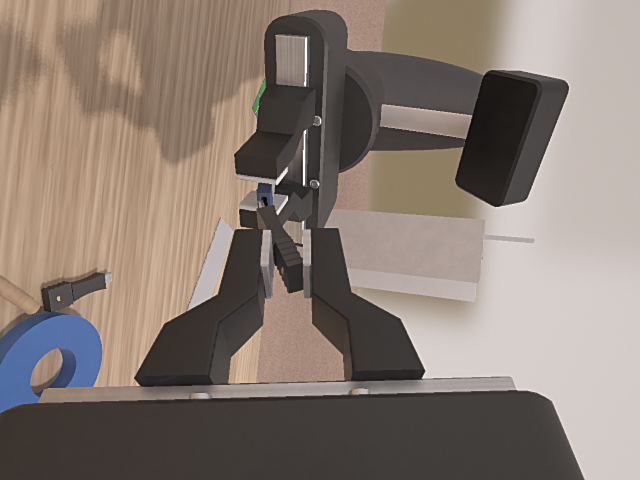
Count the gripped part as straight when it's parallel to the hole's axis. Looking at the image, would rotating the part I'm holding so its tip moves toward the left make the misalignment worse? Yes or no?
Yes
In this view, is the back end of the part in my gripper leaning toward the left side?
No
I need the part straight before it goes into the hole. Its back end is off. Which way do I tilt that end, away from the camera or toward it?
Away from the camera.
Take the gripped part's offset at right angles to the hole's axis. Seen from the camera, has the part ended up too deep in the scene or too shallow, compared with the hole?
Too shallow
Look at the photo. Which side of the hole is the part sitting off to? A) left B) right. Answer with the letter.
A
